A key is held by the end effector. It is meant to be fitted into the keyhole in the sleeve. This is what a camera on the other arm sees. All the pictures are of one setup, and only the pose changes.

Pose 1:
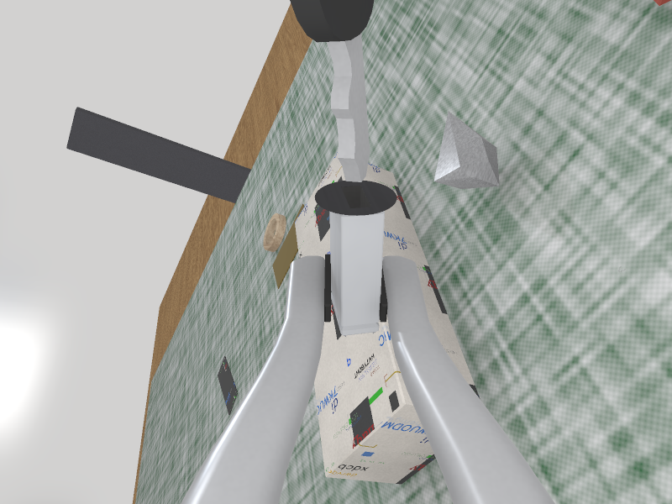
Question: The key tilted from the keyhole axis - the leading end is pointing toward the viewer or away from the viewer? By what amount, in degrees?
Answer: Away, 1.6°
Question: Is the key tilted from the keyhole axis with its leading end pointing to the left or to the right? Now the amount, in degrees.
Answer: Right, 5.5°
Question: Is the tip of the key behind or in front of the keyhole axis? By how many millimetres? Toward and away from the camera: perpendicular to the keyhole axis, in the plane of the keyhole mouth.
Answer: In front, 0.4 mm
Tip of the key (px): [355, 178]
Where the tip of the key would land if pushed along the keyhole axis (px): [355, 197]
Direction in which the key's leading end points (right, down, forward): [0.11, 0.84, 0.54]

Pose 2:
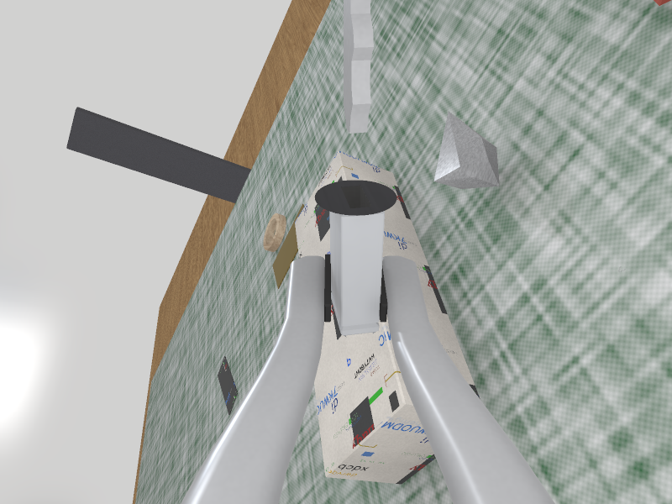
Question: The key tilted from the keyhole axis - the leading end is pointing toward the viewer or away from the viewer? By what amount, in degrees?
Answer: 0.0°
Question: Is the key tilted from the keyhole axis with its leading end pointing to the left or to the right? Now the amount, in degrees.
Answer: 0.0°
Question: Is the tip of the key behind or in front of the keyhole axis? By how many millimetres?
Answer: 0.0 mm
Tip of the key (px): [356, 130]
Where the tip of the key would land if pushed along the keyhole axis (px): [355, 196]
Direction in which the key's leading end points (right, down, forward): [0.01, 0.85, 0.52]

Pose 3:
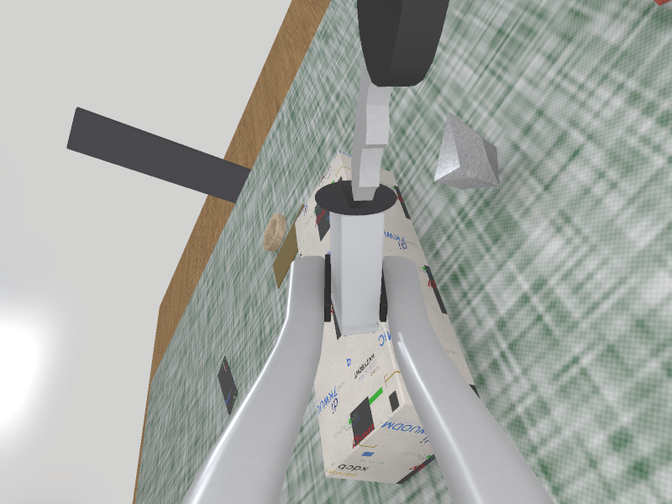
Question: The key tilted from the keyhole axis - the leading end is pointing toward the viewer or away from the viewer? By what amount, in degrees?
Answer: Away, 20.9°
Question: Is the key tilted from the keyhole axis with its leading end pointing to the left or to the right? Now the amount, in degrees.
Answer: Left, 4.6°
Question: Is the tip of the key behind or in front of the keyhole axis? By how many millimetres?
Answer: In front, 9.3 mm
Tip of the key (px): [362, 194]
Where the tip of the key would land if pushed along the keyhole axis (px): [361, 223]
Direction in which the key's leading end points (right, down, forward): [-0.05, 0.61, 0.79]

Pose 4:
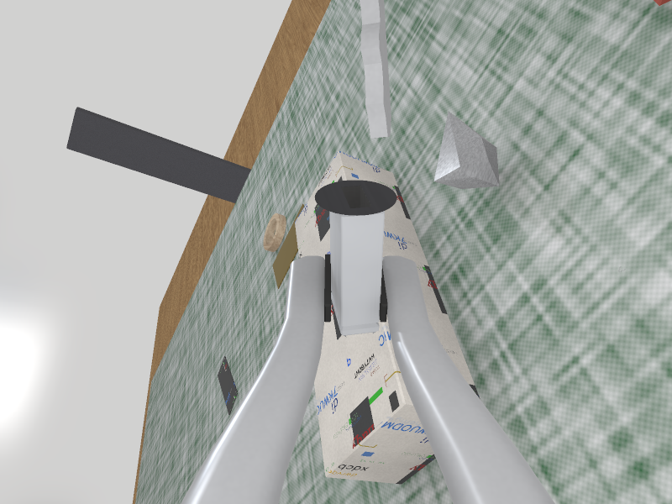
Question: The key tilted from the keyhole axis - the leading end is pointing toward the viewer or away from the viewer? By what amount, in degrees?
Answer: Toward, 19.5°
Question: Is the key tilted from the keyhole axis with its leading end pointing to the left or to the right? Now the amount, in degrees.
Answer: Right, 5.9°
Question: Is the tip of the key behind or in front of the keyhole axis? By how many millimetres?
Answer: Behind, 1.1 mm
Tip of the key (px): [380, 137]
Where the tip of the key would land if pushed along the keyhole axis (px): [378, 194]
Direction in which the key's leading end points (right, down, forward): [0.09, 0.98, 0.20]

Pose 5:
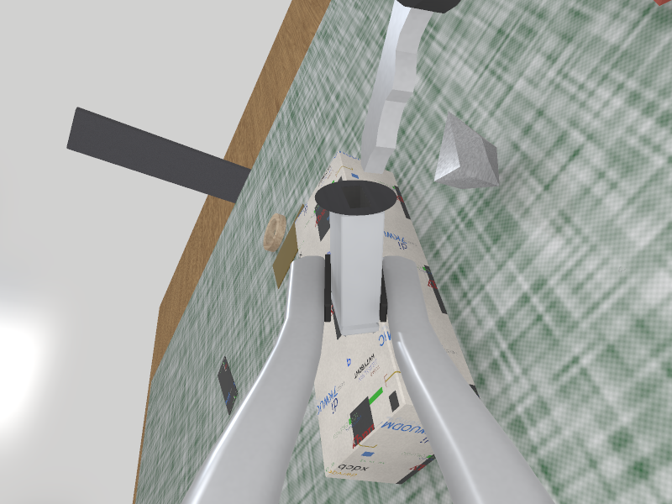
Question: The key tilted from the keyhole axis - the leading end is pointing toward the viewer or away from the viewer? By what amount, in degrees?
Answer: Away, 3.6°
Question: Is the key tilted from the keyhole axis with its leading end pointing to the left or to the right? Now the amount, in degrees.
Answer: Left, 11.7°
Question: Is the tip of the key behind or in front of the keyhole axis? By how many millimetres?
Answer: In front, 9.1 mm
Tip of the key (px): [371, 169]
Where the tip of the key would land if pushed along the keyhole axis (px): [369, 222]
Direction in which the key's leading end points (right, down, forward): [-0.19, 0.80, 0.57]

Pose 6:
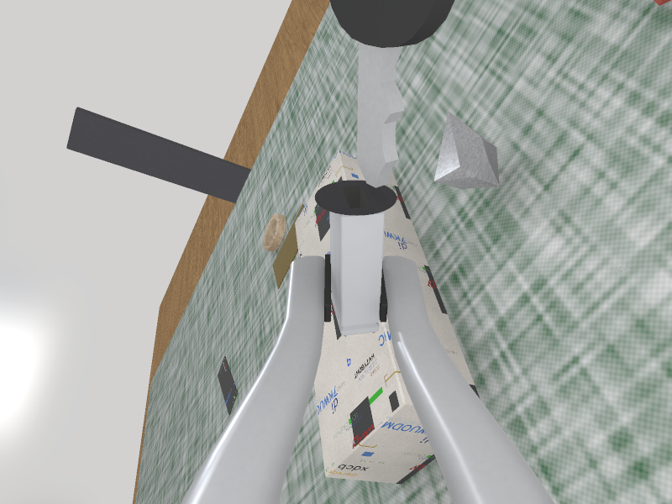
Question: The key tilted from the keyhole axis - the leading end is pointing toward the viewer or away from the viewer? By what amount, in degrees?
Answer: 0.0°
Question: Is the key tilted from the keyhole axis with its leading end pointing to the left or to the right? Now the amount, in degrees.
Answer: 0.0°
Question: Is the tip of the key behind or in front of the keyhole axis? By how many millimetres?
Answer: Behind, 0.8 mm
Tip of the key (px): [377, 183]
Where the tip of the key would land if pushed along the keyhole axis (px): [377, 195]
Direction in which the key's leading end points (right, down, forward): [0.01, 0.85, 0.52]

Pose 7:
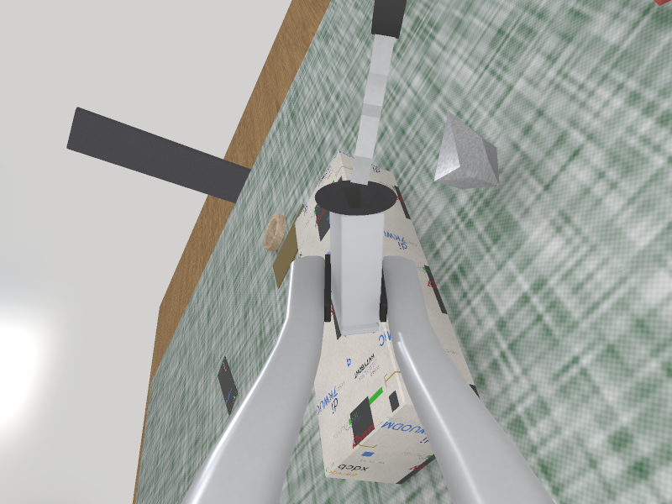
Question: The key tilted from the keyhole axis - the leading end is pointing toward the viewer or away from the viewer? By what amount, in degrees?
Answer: Toward, 4.5°
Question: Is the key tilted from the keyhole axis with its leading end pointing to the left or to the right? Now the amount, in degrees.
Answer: Left, 8.6°
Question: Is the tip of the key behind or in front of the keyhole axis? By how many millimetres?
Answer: In front, 2.3 mm
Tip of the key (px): [359, 181]
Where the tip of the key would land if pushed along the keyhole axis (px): [358, 202]
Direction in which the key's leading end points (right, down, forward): [-0.14, 0.88, 0.45]

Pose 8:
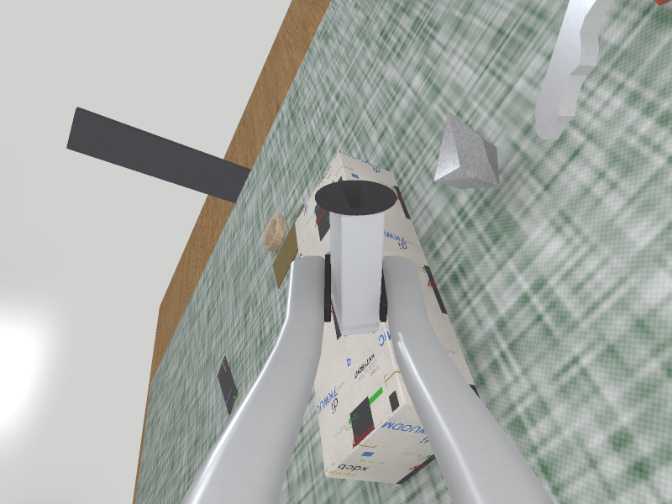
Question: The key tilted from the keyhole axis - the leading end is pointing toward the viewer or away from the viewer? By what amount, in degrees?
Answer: Away, 5.1°
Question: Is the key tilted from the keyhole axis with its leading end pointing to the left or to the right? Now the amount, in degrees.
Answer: Left, 5.4°
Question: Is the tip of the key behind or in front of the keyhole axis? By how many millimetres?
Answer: Behind, 11.8 mm
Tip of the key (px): [547, 136]
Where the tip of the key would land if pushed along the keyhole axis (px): [536, 184]
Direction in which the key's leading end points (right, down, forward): [-0.06, 0.79, 0.61]
